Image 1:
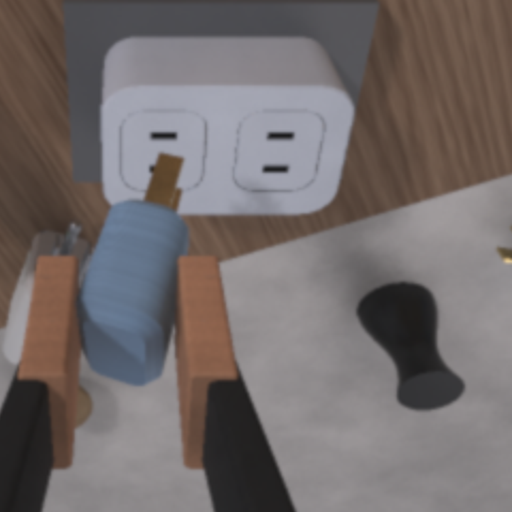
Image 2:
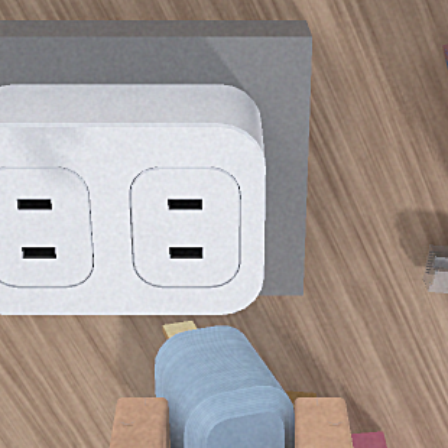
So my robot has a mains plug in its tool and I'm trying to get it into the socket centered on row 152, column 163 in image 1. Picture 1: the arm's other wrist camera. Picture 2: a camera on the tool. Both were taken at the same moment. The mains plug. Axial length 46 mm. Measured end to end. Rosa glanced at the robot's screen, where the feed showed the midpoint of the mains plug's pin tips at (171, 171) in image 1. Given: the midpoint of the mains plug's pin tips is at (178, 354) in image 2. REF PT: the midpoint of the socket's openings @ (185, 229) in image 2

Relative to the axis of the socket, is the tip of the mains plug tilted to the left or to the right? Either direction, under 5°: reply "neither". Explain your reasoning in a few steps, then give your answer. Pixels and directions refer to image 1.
Tip at (171, 171)
30 mm back along its center line: (138, 280)
If it were straight, that would be at (180, 270)
The difference has a component of 43.0 px to the left
At about 4.67 px/mm, that's 43.0 / 4.67 = 9.2 mm
Its tail end leans asin(9.2 / 30) = 18° that way, so its tip points to the right
Answer: Right
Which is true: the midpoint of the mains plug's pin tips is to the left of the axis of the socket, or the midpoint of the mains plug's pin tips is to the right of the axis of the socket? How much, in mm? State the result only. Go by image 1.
Right, 1.9 mm
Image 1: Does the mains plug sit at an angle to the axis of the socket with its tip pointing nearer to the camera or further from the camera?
Nearer
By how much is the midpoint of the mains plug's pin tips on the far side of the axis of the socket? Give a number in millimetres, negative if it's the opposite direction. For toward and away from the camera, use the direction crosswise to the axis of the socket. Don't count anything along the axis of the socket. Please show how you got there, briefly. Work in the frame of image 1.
Image 1: tip at (171, 171), socket at (163, 152)
Image 2: tip at (178, 354), socket at (185, 229)
Let g be the gap along the axis, d the offset away from image 1's camera, and s the offset to the right in image 1
s ≈ 1.9 mm
In image 1 it looks 4.8 mm out along the axis: 0.66 g + 0.75 d - 0.01 s = 4.8
In image 2 it looks 25.7 mm out along the axis: 0.49 g - 0.85 d + 0.18 s = 25.7
Solving: g = 24.9 mm, d = -15.5 mm
Answer: -15.5
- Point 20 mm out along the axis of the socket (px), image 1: (166, 202)
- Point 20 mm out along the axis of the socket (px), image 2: (180, 276)
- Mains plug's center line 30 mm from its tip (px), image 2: (218, 432)
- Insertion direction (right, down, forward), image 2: [0.00, -0.34, 0.94]
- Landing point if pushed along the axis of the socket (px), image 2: (184, 287)
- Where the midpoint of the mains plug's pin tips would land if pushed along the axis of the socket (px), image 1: (166, 110)
